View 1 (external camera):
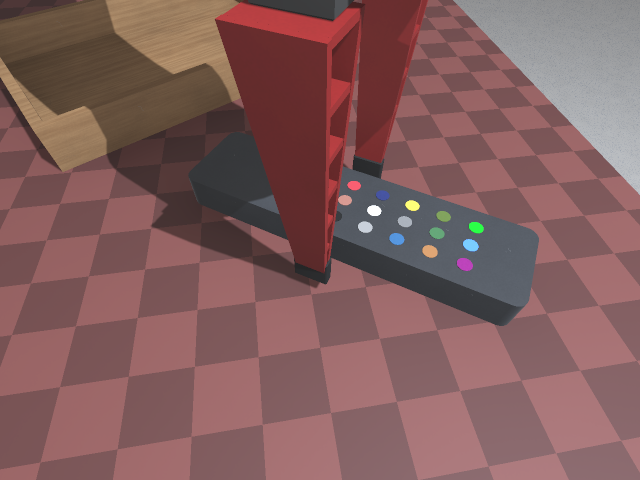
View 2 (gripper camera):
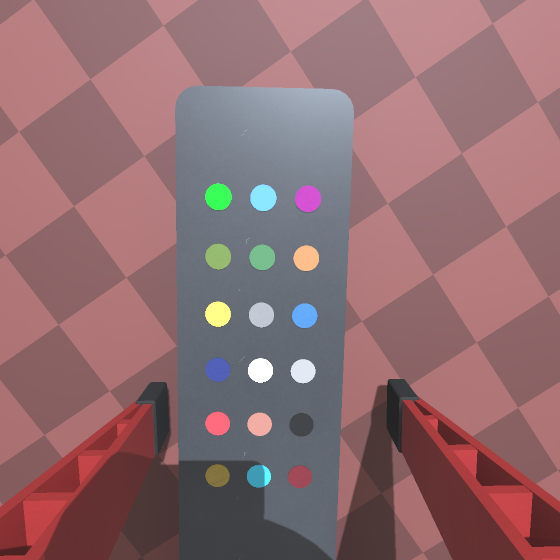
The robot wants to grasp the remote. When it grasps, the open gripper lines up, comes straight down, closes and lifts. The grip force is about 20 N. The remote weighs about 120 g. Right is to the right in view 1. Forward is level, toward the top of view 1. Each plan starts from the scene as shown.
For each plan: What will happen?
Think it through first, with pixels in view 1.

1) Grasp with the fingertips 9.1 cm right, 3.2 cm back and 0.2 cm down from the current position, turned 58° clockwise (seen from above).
Open fingertips: (468, 283) and (600, 269)
Their height above the table: 0.7 cm
Way in: a finger hits the remote at (482, 283).
Answer: A finger hits the remote on the way in.

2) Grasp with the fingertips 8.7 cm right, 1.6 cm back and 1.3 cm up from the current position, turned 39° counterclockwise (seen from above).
Open fingertips: (493, 181) and (577, 289)
Their height above the table: 2.2 cm
Way in: clear.
Between the pads: nothing. They close 0.3 cm short of it.
Answer: The fingers miss it, and close on air.
